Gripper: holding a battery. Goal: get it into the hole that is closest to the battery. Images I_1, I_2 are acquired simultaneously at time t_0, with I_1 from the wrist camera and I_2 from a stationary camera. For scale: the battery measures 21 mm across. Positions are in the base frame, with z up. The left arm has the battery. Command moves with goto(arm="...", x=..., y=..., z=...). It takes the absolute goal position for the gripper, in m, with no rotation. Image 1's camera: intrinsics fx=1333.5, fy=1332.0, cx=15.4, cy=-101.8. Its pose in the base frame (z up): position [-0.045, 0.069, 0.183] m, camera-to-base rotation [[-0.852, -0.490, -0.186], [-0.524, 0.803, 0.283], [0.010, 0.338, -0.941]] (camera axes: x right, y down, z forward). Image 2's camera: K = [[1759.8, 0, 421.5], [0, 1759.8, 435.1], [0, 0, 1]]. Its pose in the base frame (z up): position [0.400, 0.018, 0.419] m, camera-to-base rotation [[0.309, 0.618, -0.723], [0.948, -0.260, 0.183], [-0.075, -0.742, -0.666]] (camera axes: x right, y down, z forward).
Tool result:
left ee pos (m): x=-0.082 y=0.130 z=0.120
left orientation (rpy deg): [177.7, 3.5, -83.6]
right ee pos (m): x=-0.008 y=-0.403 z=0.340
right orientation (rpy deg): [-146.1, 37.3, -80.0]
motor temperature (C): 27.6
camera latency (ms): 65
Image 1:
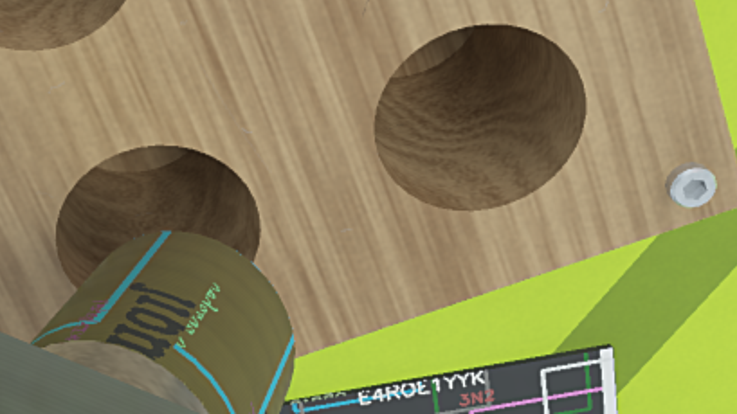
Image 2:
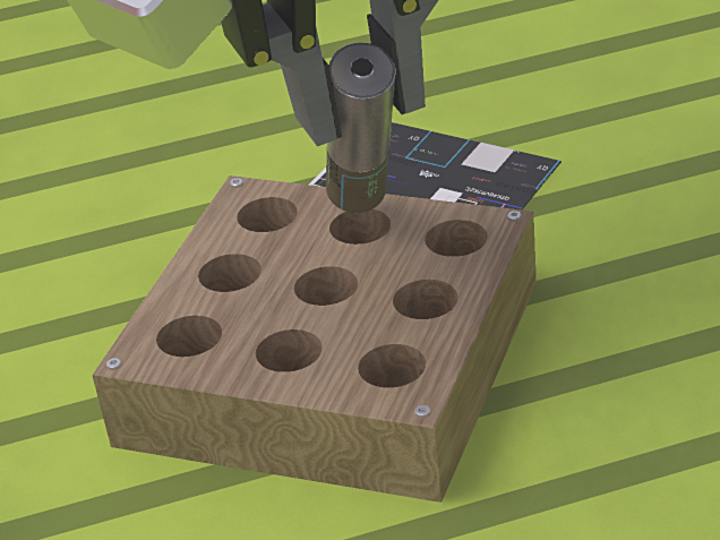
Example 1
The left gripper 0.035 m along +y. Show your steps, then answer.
Now at x=-0.082 y=0.130 z=0.120
Move by x=0.000 y=0.035 z=0.000
x: -0.082 + 0.000 = -0.082
y: 0.130 + 0.035 = 0.165
z: 0.120 + 0.000 = 0.120
Answer: goto(arm="left", x=-0.082, y=0.165, z=0.120)

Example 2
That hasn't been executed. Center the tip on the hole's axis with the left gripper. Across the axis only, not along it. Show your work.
Now at x=-0.082 y=0.130 z=0.120
Move by x=0.001 y=-0.001 z=0.000
x: -0.082 + 0.001 = -0.081
y: 0.130 - 0.001 = 0.129
z: 0.120 + 0.000 = 0.120
Answer: goto(arm="left", x=-0.081, y=0.129, z=0.120)

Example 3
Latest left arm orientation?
[177.7, 3.5, -83.6]
